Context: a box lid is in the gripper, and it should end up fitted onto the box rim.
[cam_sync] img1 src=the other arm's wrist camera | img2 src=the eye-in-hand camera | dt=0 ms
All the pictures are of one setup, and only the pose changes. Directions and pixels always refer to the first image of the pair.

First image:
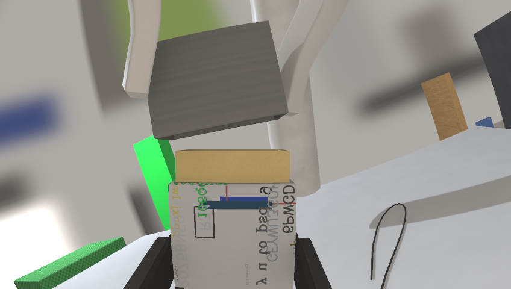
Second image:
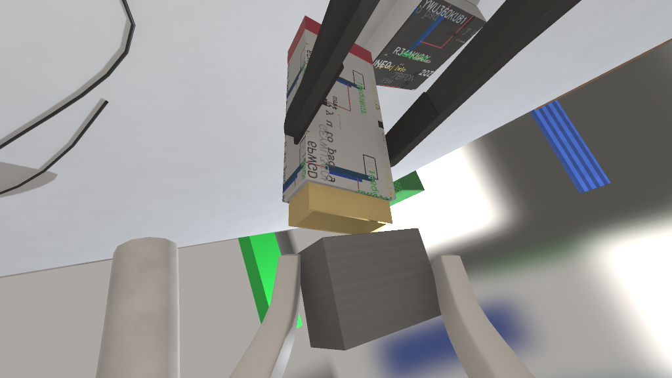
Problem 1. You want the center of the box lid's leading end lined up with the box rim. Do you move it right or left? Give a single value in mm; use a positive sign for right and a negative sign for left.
3.8
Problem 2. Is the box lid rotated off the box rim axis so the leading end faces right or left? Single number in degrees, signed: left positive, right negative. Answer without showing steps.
-11
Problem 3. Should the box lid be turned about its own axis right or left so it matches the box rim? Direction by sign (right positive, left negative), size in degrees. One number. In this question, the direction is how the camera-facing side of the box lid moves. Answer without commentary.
-3
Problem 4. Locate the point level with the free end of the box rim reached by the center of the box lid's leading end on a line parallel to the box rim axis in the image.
[222, 150]

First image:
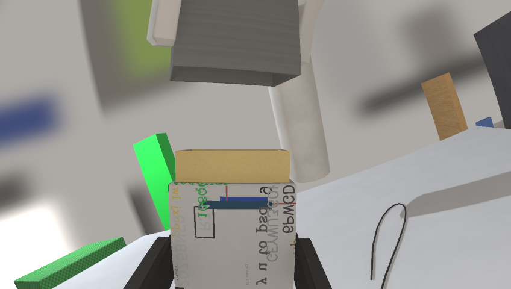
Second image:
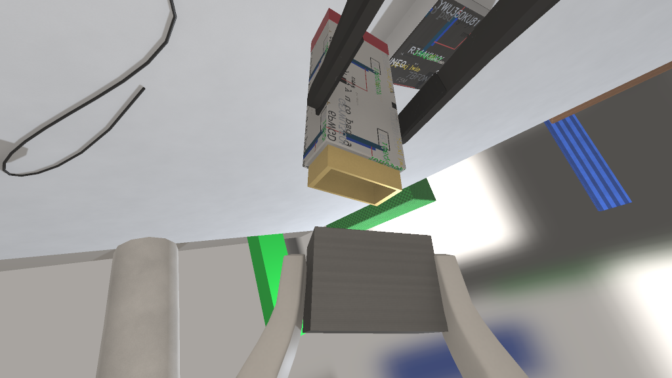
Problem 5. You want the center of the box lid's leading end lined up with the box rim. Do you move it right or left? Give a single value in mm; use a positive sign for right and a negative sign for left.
0.7
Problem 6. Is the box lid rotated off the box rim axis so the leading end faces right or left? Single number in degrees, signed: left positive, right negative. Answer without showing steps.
0
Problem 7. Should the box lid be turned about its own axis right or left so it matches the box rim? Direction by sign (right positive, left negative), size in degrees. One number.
-19
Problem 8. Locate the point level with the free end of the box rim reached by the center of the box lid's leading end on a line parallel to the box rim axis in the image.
[231, 150]

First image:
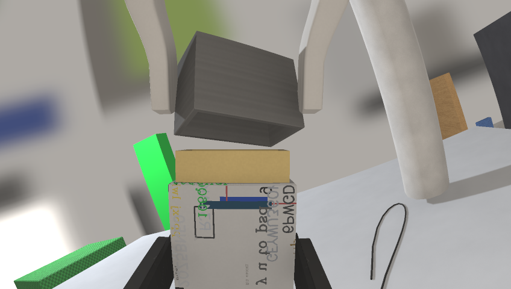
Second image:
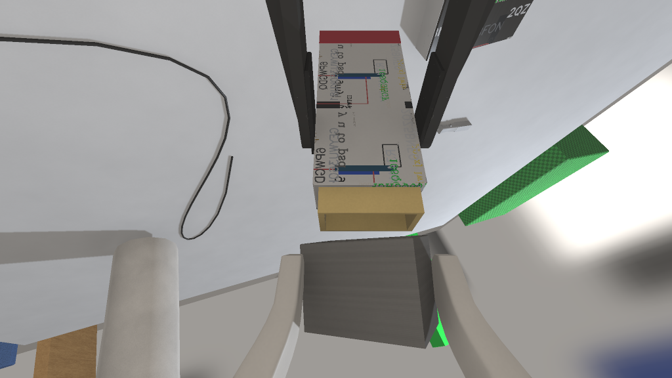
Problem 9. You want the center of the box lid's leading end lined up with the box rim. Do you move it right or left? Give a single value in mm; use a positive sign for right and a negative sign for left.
-2.2
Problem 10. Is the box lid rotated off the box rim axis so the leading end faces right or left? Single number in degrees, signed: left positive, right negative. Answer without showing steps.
-3
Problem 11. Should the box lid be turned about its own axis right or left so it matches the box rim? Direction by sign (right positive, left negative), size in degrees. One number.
-30
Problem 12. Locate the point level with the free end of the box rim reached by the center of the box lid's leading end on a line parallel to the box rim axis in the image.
[239, 150]

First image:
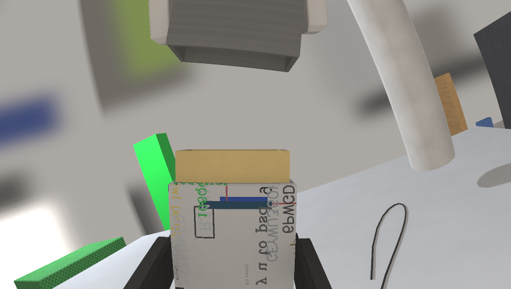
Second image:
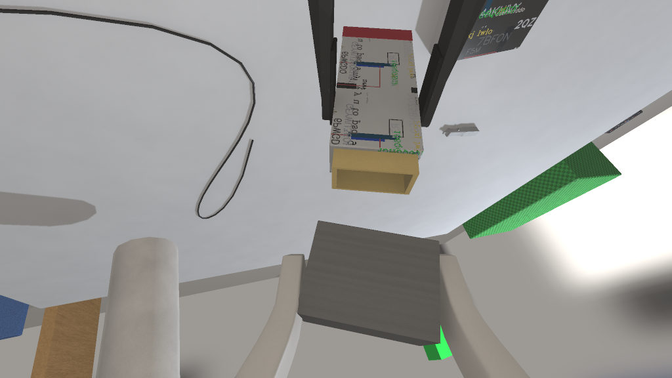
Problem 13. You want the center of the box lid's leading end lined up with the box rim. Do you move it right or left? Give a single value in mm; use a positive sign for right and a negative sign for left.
0.4
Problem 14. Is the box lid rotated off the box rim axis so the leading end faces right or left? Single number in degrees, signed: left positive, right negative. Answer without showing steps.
6
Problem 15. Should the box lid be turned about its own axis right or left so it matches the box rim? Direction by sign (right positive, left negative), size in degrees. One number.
-1
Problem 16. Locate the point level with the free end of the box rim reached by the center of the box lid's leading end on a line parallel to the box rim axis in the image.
[232, 150]
